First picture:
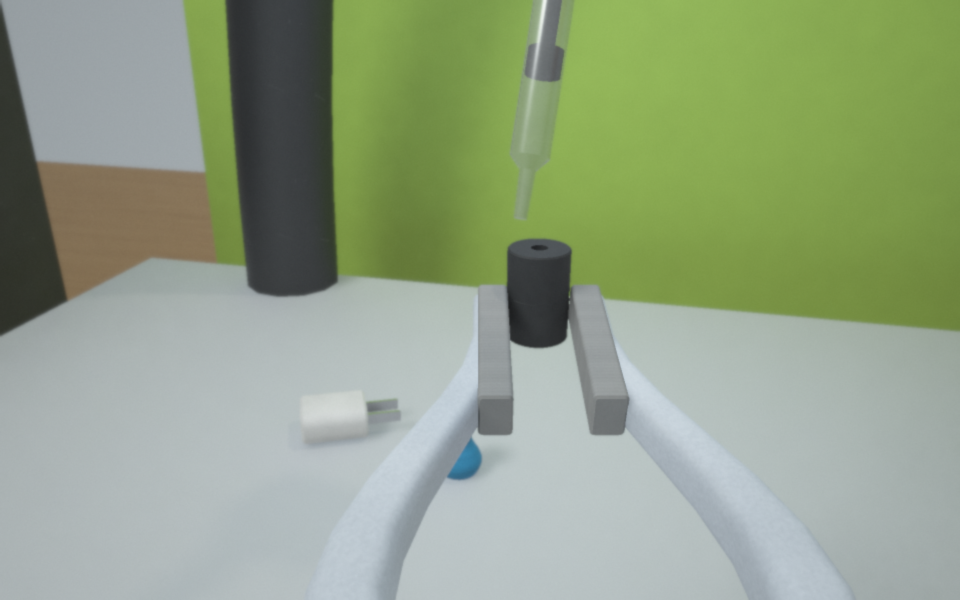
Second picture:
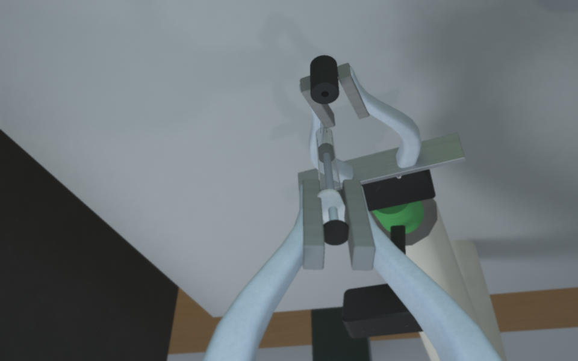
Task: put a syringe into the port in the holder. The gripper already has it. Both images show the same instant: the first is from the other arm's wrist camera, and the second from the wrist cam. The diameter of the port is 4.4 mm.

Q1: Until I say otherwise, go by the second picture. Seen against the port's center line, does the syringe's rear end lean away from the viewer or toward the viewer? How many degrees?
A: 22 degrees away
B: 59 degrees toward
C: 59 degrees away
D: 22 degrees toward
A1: D
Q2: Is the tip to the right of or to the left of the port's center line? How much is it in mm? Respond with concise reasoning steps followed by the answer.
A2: Tip at (322, 123), port at (324, 94)
Gap along the axis ≈ 10.6 mm
Pushed straight in, it lands at (322, 110)
Its miss has a component of 3.2 px to the left
Scale that way ≈ 1.77 px/mm
Offset = 3.2 / 1.77 = 1.8 mm
Answer: Left, 1.8 mm
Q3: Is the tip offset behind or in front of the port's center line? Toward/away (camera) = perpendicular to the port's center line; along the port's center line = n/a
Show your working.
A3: The second picture: tip at (322, 123), port at (324, 94)
The first picture: tip at (520, 218), port at (539, 247)
Let g be the gap along the axis, d the offset away from the second picture's camera, and s the offset to the right in the second picture
s ≈ -1.8 mm
In the second picture it looks 16.2 mm out along the axis: 0.68 g + 0.74 d = 16.2
In the first picture it looks 6.5 mm out along the axis: 0.95 g - 0.31 d - 0.07 s = 6.5
Solving: g = 10.7 mm, d = 12.1 mm
Answer: Behind
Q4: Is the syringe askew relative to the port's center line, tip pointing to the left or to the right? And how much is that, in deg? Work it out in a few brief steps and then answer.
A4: Tip at (322, 123)
50 mm back along its center line: (327, 167)
If it were straight, that would be at (325, 197)
The difference has a component of 3.4 px to the right
At about 2.1 px/mm, that's 3.4 / 2.1 = 1.6 mm
Its rear end leans asin(1.6 / 50) = 2° that way, so its tip points to the left
Answer: Left, 2 degrees
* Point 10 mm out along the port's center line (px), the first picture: (540, 208)
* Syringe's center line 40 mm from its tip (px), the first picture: (547, 42)
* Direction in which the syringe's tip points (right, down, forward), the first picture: [-0.15, 0.99, 0.04]
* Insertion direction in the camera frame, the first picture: [0.00, 0.92, 0.39]
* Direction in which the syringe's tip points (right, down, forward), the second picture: [0.02, -0.53, 0.85]
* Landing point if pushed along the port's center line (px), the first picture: (519, 262)
